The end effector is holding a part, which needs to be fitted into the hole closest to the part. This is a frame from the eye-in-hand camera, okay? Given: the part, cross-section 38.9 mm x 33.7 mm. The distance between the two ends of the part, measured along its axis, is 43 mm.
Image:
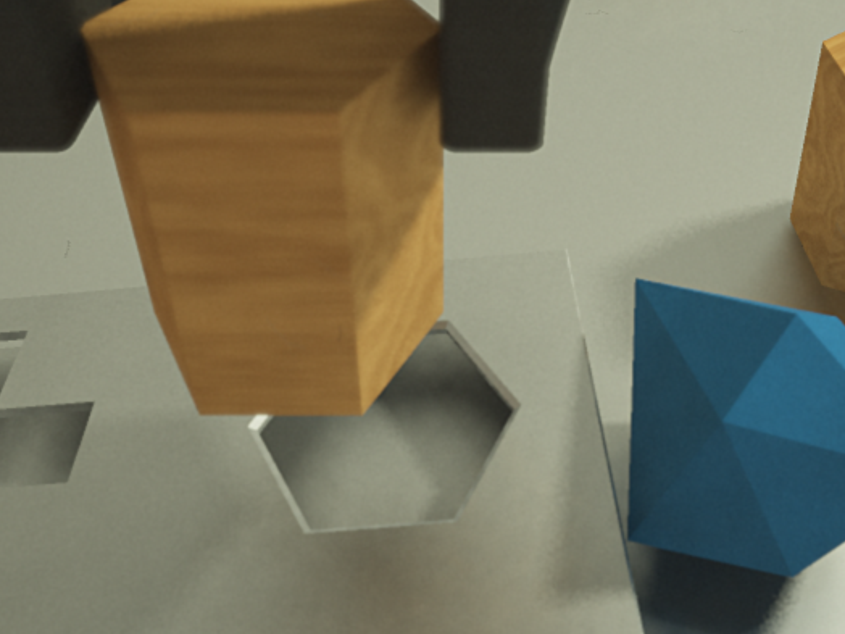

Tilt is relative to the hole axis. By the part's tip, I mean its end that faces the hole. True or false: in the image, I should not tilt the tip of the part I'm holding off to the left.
True
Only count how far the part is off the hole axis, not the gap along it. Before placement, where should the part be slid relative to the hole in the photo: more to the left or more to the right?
It should be slid more to the right.
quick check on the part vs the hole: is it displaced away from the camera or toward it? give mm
toward the camera, 1.5 mm
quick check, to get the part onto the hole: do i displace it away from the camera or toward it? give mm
away from the camera, 1.5 mm
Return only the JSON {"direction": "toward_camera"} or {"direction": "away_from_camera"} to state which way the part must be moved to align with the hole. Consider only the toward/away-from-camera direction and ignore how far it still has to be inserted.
{"direction": "away_from_camera"}
